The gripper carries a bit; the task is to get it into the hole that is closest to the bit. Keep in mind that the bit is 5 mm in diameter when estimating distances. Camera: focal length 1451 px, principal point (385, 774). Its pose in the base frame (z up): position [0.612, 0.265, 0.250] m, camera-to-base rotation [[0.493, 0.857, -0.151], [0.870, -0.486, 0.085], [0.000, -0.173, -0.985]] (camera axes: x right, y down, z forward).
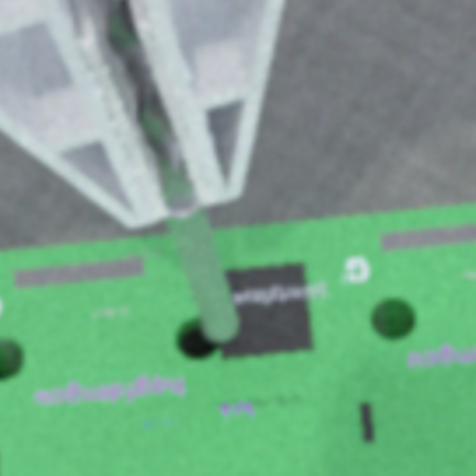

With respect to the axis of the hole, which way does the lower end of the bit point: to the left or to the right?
right
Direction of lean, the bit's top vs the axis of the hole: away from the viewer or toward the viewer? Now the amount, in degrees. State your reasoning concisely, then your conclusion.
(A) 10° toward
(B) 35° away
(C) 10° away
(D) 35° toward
Lower end at (221, 328)
50 mm back along its center line: (130, 39)
If it were straight, that would be at (168, 103)
The difference has a component of 76.1 px away from the viewer
At about 8.48 px/mm, that's 76.1 / 8.48 = 9.0 mm
Its top leans asin(9.0 / 50) = 10° that way, so its lower end points toward the viewer
Answer: C
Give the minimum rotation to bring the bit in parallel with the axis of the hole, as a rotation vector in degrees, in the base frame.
[0, 11, 0]
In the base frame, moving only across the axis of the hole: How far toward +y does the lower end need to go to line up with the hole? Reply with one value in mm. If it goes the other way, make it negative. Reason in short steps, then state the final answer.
Move to the right ≈ -3.5 mm, along [0.26, 0.97, 0.00]
Move away from the viewer ≈ -0.1 mm, along [-0.97, 0.26, 0.00]
y: -3.5 × 0.97 + -0.1 × 0.26 = -3.4 mm
Answer: -3.4
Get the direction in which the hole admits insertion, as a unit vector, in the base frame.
[0.00, 0.00, -1.00]
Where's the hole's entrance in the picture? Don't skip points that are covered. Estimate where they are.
(198, 338)
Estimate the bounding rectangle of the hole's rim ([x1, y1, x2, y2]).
[174, 317, 221, 360]
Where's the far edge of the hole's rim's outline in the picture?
(192, 317)
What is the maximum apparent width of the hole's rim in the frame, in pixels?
47 px
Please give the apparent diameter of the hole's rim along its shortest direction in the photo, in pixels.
43 px
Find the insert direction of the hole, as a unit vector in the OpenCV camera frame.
[0.00, 0.17, 0.98]
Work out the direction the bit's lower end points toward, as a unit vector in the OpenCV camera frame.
[0.09, 0.33, 0.94]
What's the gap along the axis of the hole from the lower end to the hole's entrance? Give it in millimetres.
1.1 mm
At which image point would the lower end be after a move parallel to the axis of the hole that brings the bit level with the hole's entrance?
(222, 332)
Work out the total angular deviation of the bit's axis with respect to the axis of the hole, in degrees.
11°
